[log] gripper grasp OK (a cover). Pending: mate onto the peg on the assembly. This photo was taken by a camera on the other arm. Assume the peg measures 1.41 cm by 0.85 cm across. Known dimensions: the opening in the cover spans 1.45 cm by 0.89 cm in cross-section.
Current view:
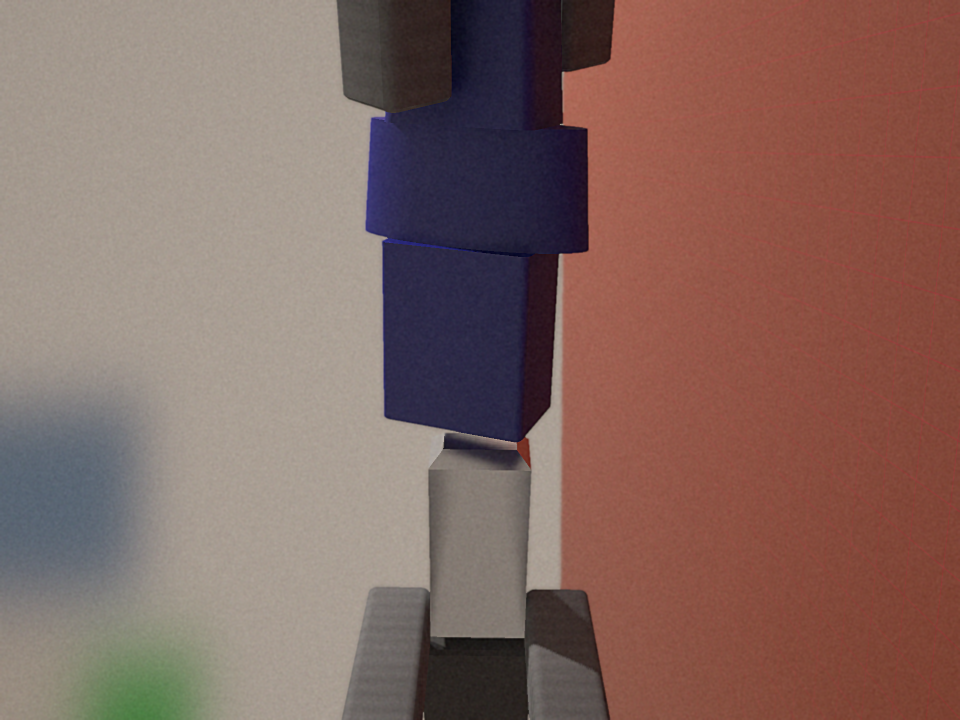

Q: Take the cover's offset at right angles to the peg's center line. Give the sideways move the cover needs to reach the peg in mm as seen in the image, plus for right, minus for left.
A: +1.6 mm
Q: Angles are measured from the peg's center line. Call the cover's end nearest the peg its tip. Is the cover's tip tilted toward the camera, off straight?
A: Yes.
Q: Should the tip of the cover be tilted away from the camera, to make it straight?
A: Yes
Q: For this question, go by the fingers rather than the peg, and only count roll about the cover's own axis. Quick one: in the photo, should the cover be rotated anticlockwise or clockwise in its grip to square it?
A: It should be rotated clockwise in its grip.
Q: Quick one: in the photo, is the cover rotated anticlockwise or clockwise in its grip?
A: It's rotated anticlockwise in its grip.
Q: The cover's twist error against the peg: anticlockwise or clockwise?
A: The twist error is clockwise.
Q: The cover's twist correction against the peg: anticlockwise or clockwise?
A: The twist correction is anticlockwise.
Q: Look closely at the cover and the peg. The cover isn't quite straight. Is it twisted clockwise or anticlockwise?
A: clockwise
